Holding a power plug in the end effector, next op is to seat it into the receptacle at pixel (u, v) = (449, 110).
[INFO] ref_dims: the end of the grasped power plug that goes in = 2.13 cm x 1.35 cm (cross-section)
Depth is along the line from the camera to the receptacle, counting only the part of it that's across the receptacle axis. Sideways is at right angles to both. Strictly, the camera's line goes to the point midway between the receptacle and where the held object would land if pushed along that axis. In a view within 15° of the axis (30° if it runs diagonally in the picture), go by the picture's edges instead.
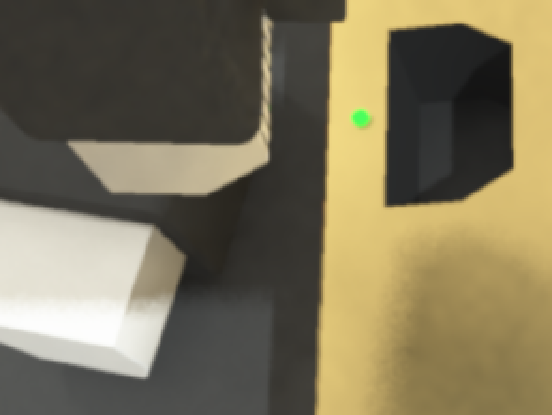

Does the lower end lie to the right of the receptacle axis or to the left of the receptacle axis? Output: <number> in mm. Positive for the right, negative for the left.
-20
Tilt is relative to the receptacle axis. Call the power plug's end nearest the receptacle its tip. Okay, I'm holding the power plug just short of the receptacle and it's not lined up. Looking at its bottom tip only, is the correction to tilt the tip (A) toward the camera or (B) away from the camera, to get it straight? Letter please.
A
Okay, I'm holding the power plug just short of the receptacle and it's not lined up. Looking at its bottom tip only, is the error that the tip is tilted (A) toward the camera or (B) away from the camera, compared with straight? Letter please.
B
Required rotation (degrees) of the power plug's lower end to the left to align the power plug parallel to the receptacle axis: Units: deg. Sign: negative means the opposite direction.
-7.3
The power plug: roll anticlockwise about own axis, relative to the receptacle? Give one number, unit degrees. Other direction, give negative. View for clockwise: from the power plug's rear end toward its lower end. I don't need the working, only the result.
-0.5
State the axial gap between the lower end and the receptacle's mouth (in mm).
21
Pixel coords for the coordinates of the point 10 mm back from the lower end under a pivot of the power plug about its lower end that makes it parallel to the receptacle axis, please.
(138, 8)
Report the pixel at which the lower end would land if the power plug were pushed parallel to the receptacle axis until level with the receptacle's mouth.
(280, 192)
